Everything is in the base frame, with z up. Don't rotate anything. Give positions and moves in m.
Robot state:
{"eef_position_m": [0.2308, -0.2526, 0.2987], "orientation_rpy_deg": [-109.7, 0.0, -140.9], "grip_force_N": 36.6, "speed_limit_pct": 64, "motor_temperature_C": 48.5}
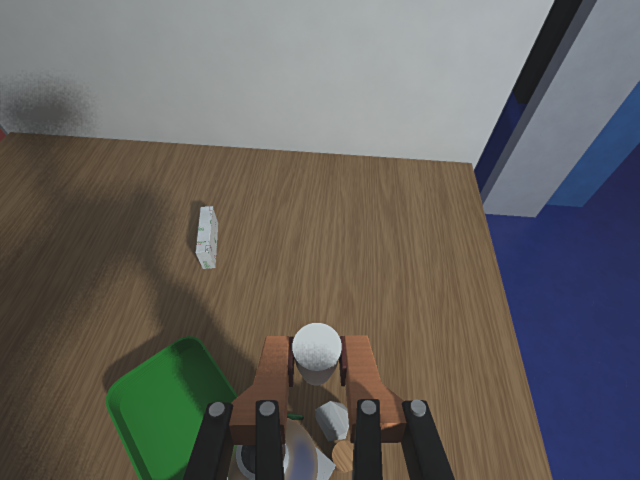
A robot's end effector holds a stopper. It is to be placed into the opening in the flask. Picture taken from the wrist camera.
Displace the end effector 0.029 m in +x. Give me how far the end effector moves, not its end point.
[0.0290, 0.0000, 0.0000]
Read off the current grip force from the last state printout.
36.6 N
